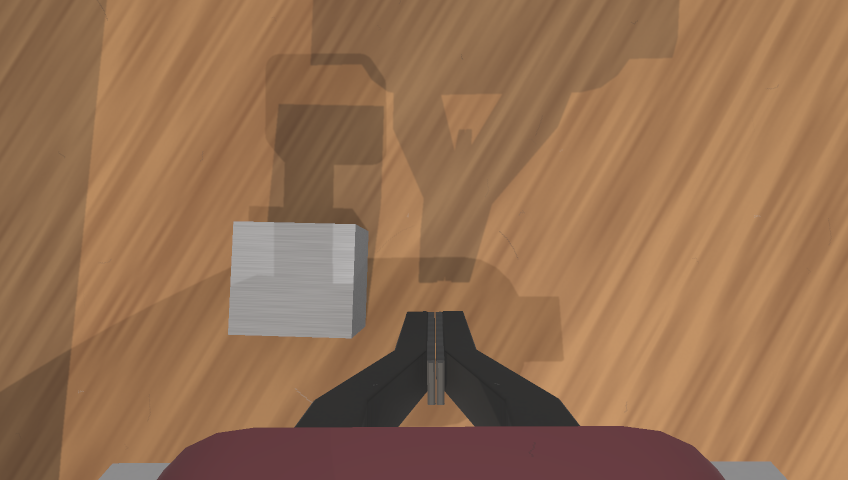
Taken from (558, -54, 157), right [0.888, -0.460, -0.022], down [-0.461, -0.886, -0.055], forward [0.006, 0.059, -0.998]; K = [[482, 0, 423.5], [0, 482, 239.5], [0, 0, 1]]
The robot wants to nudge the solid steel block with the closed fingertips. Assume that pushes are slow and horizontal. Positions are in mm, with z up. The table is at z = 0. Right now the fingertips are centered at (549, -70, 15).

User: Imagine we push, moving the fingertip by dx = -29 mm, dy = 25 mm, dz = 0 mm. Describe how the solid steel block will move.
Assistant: It slides, and turns clockwise by about 35° (seen from above).

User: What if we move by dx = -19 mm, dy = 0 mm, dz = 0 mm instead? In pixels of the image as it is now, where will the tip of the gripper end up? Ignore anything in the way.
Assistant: (376, 360)

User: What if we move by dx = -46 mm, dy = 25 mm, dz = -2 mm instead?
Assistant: (260, 326)

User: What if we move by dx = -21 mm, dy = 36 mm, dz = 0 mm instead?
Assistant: (315, 255)

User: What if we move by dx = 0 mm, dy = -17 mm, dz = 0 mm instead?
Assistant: (462, 384)

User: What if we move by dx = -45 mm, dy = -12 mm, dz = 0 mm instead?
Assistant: (315, 438)
